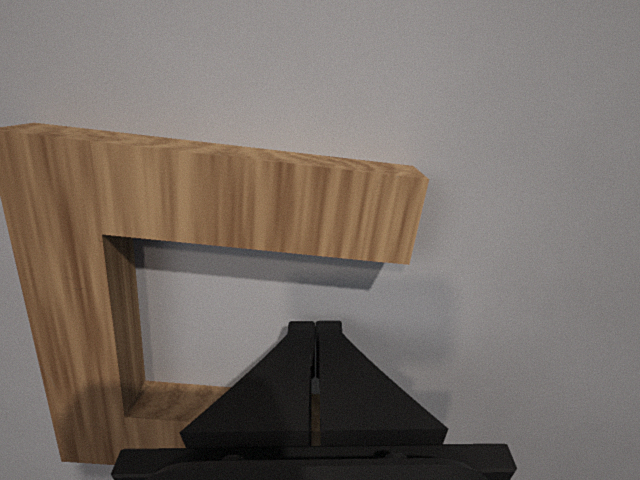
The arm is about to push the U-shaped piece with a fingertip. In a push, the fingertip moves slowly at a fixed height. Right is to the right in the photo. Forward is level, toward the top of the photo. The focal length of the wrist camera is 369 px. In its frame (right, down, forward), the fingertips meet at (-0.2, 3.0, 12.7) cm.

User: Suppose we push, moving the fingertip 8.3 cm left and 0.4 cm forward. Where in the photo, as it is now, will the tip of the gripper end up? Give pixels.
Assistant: (68, 319)

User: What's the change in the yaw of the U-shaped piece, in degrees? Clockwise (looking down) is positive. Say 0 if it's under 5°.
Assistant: 0

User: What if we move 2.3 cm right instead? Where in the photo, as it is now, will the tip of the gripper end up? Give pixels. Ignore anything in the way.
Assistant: (381, 327)

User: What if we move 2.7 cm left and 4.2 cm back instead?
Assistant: (247, 417)

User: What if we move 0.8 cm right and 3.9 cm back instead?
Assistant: (335, 410)
